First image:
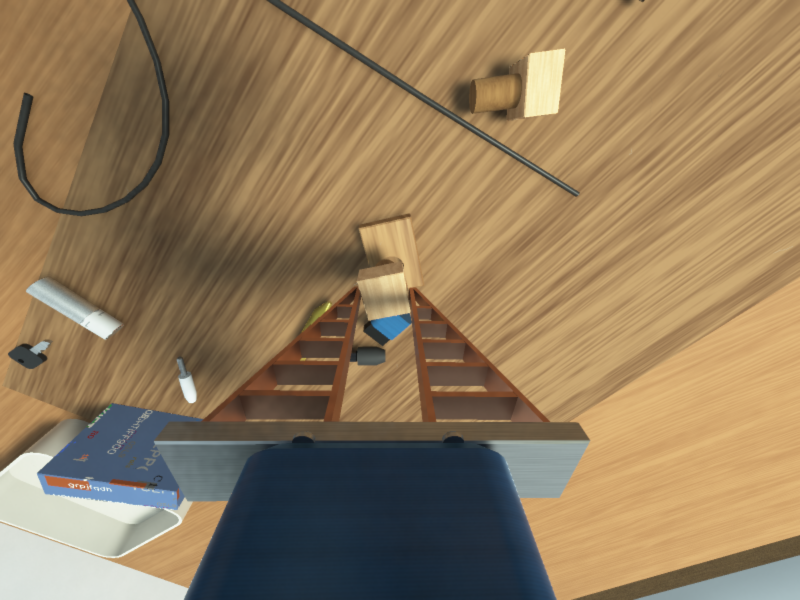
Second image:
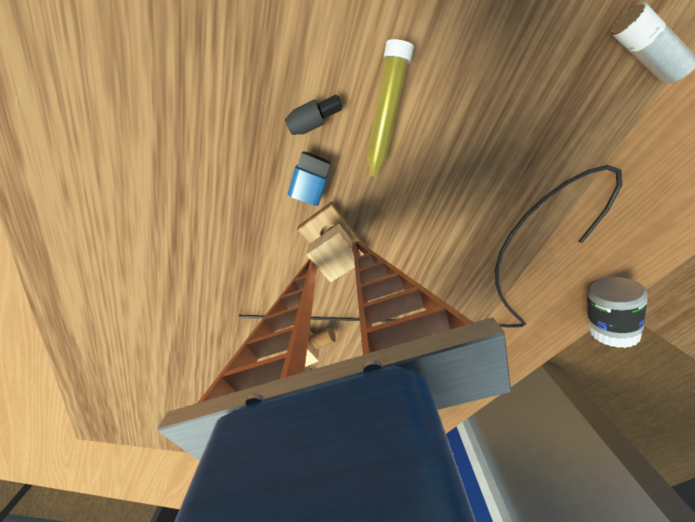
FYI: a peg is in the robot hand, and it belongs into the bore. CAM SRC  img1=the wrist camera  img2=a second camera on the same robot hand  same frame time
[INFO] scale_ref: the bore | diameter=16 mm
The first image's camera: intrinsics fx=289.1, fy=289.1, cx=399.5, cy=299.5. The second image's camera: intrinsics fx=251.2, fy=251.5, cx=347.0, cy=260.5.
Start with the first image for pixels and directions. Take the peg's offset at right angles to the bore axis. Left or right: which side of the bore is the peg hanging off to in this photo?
left
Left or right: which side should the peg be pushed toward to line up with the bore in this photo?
right
